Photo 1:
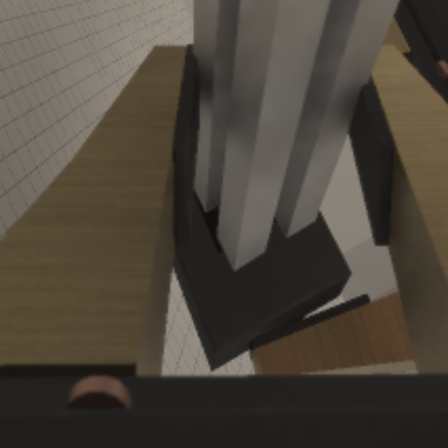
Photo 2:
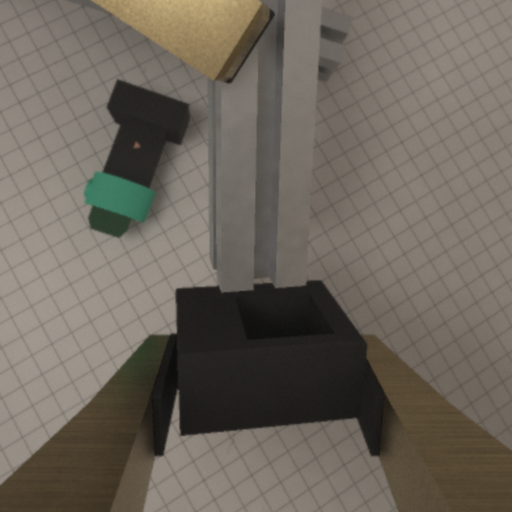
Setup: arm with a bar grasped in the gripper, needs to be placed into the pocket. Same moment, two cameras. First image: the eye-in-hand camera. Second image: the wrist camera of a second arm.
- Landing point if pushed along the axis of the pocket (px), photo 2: (253, 313)
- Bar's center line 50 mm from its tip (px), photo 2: (258, 61)
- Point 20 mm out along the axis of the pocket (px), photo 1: (245, 154)
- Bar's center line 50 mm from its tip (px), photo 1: (270, 100)
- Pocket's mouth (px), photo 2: (281, 314)
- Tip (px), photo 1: (252, 200)
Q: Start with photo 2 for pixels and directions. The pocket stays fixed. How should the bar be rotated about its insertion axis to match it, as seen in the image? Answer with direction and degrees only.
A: clockwise 3 degrees
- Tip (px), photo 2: (254, 270)
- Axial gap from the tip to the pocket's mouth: 12 mm
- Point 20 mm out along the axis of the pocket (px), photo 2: (284, 241)
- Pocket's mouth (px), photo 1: (240, 186)
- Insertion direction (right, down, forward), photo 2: [-0.01, 0.96, 0.29]
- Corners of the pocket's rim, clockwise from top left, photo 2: (234, 297), (309, 292), (335, 333), (247, 340)
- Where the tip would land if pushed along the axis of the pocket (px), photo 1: (248, 218)
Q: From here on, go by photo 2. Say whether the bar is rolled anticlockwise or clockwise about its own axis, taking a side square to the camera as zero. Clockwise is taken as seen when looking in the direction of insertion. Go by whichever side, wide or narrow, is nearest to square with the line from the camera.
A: Anticlockwise
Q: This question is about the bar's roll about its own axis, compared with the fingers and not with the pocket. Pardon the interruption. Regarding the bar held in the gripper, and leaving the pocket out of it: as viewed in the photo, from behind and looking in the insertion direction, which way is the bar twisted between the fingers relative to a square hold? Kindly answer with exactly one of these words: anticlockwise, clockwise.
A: anticlockwise
